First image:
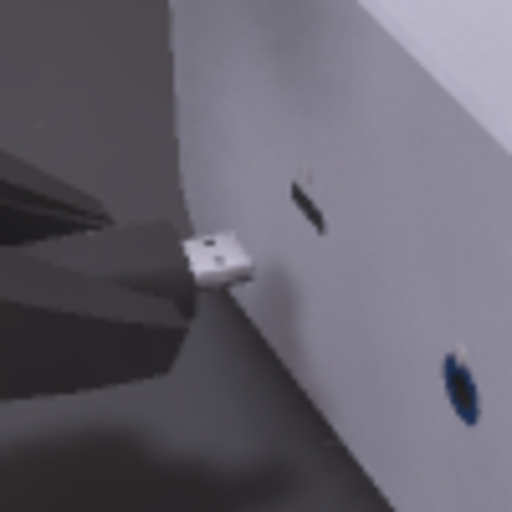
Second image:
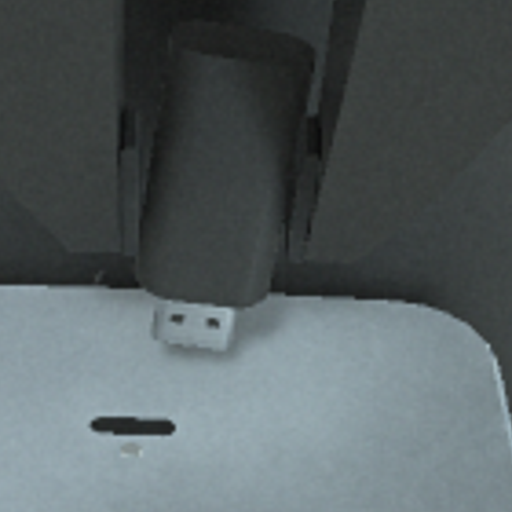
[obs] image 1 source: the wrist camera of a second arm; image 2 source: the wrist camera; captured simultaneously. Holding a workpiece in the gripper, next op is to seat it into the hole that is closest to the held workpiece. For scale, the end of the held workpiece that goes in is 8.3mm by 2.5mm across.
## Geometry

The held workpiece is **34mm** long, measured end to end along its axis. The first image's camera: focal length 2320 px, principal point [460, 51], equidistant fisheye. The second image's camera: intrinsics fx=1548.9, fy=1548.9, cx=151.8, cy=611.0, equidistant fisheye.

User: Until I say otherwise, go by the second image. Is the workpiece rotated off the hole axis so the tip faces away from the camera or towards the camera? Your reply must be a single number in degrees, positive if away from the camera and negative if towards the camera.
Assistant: 0

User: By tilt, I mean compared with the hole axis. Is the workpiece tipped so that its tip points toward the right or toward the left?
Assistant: Its tip points toward the left.

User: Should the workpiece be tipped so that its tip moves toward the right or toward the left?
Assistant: Its tip should move toward the right.

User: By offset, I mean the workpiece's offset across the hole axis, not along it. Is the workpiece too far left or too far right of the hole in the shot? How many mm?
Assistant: Right, 5.6 mm

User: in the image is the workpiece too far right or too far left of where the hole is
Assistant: too far right

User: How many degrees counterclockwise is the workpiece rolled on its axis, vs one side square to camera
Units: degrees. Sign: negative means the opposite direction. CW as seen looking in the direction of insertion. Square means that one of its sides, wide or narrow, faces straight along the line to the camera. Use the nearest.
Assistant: 5

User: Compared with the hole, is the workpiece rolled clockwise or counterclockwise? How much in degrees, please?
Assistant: Counterclockwise, 1 deg

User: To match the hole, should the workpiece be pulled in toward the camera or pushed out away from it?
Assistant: Pulled in

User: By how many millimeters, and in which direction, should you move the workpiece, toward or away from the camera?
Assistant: 7.8 mm toward the camera
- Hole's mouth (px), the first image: [307, 207]
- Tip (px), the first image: [243, 255]
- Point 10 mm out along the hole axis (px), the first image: [220, 231]
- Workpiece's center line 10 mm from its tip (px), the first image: [155, 273]
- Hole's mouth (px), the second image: [133, 426]
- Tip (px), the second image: [190, 340]
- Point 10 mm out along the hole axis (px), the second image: [133, 343]
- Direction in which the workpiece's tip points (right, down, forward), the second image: [-0.13, 0.71, 0.69]
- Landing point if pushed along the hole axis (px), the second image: [188, 383]
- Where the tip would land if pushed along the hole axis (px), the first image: [288, 243]
